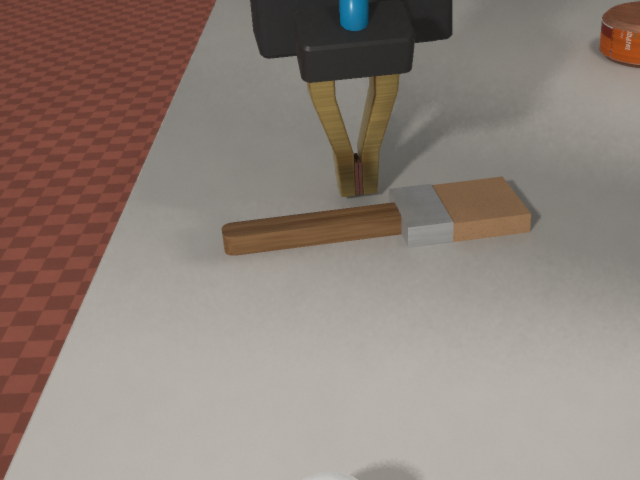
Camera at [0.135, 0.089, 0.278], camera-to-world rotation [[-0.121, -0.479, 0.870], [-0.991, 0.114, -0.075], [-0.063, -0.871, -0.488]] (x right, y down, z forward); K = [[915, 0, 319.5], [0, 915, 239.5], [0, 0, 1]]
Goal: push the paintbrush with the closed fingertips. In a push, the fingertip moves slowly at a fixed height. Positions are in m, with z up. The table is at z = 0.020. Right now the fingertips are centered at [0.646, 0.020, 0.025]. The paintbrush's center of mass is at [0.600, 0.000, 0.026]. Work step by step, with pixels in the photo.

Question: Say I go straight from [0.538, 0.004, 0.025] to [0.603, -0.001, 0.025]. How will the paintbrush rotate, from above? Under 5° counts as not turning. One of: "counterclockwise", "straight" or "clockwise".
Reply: Center of mass: [402, 217]
Path: [418, 274] to [403, 217]
The line of the push goes through the center of mass.
That leaves almost no lever to turn it.
Answer: straight
